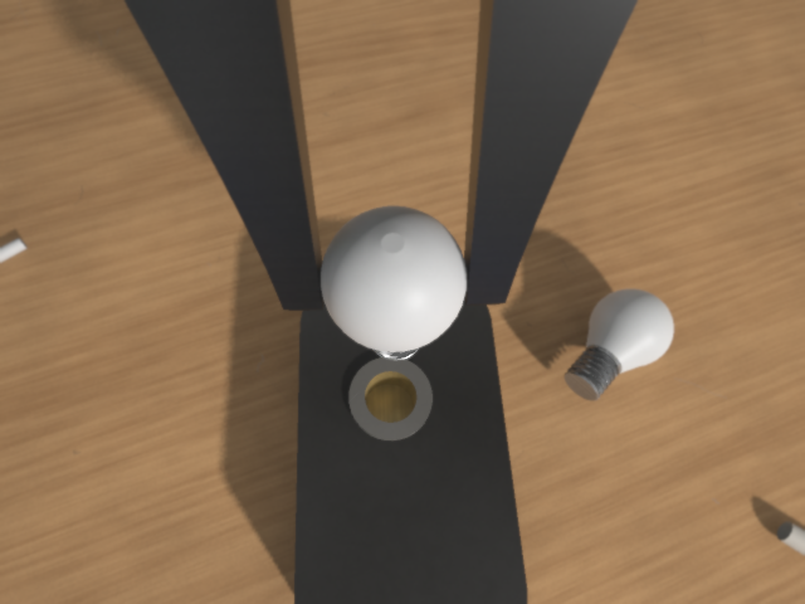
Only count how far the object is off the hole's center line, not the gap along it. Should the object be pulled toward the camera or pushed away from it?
pulled

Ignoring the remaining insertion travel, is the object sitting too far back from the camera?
Yes.

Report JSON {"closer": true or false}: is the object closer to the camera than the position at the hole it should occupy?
{"closer": false}

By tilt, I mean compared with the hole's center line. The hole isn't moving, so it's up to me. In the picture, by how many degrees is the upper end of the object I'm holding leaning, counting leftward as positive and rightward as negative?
3.7°

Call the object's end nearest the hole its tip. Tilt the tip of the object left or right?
Left

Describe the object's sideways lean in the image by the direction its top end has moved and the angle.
Left, 3.7°

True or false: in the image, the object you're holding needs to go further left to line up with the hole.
False

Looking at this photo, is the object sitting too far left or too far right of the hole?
It's sitting too far left.

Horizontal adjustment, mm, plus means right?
1.4 mm
